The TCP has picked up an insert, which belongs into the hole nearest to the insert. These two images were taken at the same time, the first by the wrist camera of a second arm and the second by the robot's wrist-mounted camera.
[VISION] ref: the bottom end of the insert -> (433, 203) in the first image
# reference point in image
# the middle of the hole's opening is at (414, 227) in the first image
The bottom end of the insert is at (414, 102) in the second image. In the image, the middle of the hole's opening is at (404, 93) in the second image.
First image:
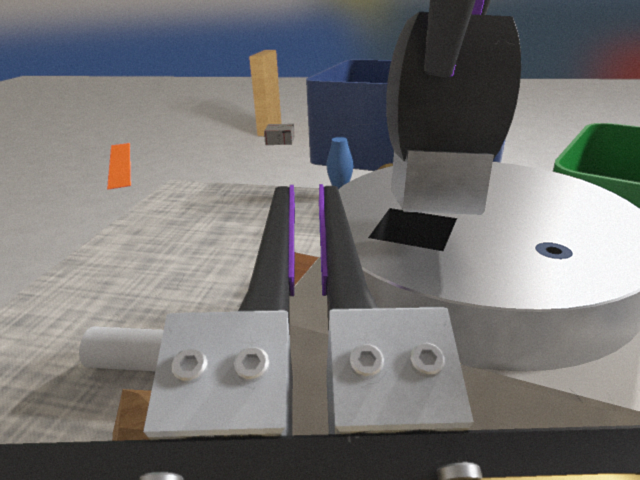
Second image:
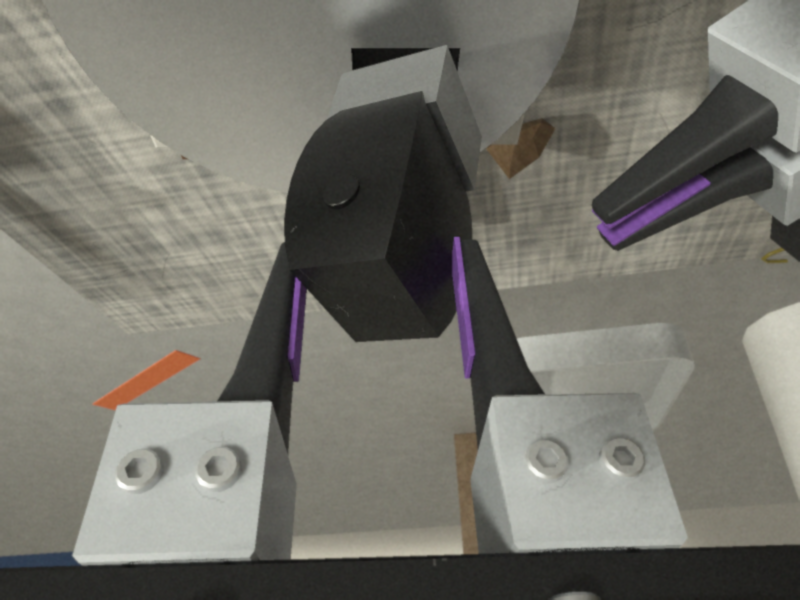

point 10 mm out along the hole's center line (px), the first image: (416, 196)
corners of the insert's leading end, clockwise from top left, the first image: (392, 193), (459, 196), (481, 214), (403, 211)
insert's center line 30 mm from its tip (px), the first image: (447, 89)
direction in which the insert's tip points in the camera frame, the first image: [-0.05, 0.95, 0.32]
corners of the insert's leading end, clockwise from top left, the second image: (346, 72), (446, 45), (479, 131), (389, 149)
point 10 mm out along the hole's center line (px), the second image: (406, 126)
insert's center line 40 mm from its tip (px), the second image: (376, 270)
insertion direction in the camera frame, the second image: [-0.03, -0.86, 0.52]
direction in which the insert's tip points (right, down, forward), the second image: [0.17, -0.84, 0.51]
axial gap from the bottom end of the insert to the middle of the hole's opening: 0.93 cm
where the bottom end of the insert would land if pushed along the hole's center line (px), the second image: (412, 71)
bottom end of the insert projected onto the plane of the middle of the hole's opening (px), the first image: (431, 233)
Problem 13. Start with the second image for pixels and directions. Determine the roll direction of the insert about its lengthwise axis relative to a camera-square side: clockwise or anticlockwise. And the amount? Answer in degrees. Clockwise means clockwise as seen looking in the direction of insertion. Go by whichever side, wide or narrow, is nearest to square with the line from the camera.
anticlockwise, 32.5°
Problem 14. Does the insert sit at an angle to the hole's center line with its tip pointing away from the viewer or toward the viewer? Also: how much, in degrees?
away, 0.9°
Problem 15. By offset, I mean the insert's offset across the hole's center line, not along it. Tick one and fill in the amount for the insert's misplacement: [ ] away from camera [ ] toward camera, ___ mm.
Toward camera, 5.2 mm
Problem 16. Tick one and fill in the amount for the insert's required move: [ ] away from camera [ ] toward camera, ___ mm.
Away from camera, 5.2 mm
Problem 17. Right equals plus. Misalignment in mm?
2.0 mm
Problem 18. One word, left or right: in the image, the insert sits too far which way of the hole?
right
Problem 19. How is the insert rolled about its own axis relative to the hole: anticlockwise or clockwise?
anticlockwise
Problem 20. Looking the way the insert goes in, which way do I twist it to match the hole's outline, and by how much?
Clockwise, 24.3°
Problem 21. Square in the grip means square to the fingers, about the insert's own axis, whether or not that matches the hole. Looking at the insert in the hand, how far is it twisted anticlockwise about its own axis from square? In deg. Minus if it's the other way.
24.3
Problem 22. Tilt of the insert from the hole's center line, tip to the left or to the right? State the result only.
right
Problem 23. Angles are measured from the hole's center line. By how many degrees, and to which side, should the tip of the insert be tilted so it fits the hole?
11.3° to the left
